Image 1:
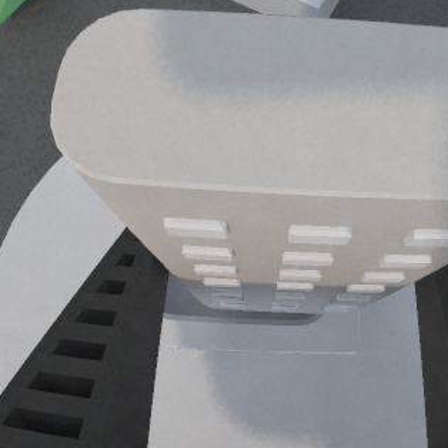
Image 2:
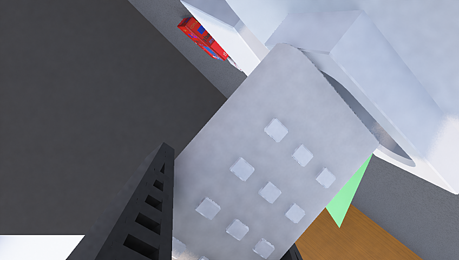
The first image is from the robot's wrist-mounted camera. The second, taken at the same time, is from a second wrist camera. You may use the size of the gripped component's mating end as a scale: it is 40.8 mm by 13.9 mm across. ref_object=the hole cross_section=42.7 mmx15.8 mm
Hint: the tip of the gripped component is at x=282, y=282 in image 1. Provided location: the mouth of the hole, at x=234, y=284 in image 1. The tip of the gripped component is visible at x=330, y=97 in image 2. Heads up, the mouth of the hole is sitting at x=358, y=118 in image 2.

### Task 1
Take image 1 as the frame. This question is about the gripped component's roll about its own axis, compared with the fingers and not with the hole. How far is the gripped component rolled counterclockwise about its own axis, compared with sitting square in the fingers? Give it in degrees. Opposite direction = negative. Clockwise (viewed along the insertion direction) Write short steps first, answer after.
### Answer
Across its tip, its midline runs from x=194, y=277 to x=369, y=285
Square in the fingers, that would run from x=194, y=278 to x=369, y=284
So it's rolled about 1° clockwise
Answer: -1
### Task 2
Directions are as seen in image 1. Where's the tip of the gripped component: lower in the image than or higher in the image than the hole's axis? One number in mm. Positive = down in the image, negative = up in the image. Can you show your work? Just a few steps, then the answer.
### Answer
Tip at x=282, y=282, hole at x=234, y=284
Gap along the axis ≈ 1.1 mm
Pushed straight in, it lands at x=282, y=283
Its miss has a component of 1.9 px up in the image
Scale that way ≈ 4.19 px/mm
Offset = 1.9 / 4.19 = 0.5 mm
Answer: -0.5
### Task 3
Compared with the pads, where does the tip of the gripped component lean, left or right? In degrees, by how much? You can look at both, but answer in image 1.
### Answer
left, 3°
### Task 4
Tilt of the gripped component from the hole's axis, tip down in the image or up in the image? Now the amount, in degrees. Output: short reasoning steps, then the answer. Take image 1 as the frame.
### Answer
Tip at x=282, y=282
50 mm back along its center line: x=294, y=241
If it were straight, that would be at x=278, y=241
The difference has a component of 0.2 px up in the image
At about 6.49 px/mm, that's 0.2 / 6.49 = 0.0 mm
Its tail end leans asin(0.0 / 50) = 0° that way
Answer: 0°
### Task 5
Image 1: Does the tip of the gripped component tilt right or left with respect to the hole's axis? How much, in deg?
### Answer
left, 3°
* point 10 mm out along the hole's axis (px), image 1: x=230, y=278
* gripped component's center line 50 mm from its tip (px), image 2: x=204, y=240
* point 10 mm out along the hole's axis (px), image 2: x=335, y=147
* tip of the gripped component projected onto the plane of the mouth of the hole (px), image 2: x=333, y=93
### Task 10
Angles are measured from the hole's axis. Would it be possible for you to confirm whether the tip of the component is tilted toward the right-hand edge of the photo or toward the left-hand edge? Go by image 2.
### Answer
It is tilted toward the right-hand edge.
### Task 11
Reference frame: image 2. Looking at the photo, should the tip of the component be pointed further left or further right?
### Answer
It should be pointed further left.
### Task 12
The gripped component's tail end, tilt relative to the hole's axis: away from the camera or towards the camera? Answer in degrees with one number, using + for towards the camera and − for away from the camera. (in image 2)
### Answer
2
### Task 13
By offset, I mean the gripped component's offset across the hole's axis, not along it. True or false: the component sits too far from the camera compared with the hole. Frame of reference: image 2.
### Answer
False
